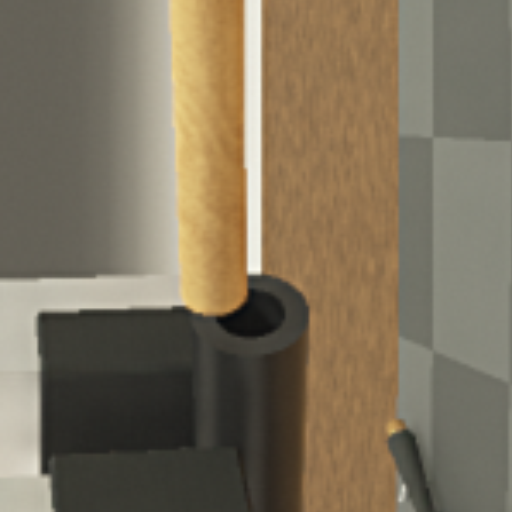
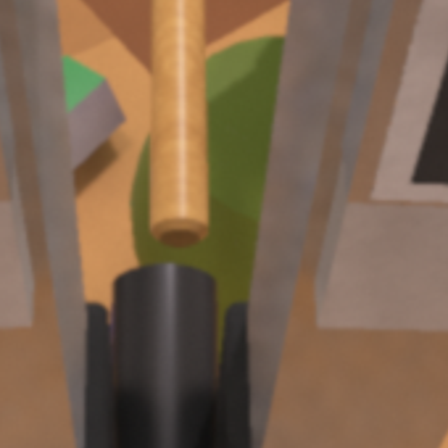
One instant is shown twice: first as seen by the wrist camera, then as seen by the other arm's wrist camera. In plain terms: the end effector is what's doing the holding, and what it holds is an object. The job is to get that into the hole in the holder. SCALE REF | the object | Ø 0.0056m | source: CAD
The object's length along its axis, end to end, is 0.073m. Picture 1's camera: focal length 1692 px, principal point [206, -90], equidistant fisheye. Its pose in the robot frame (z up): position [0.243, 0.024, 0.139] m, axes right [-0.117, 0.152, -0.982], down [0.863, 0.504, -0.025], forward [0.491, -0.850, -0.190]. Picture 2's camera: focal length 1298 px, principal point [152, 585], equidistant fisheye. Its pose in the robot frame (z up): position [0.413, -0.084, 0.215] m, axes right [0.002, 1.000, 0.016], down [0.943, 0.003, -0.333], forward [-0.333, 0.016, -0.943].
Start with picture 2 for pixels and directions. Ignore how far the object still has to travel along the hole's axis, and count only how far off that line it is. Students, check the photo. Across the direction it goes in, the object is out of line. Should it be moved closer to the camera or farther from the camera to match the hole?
Farther
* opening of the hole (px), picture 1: [250, 313]
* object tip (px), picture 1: [214, 298]
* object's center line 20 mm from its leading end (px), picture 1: [210, 113]
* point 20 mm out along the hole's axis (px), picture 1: [249, 134]
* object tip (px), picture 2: [179, 238]
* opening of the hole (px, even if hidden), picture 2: [164, 286]
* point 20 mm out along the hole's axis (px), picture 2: [164, 115]
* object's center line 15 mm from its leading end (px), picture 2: [178, 109]
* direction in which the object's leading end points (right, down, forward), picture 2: [0.00, 0.98, -0.20]
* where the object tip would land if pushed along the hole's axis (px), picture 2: [180, 272]
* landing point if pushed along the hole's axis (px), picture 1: [214, 329]

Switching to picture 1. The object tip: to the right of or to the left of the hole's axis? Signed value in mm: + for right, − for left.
-3.1
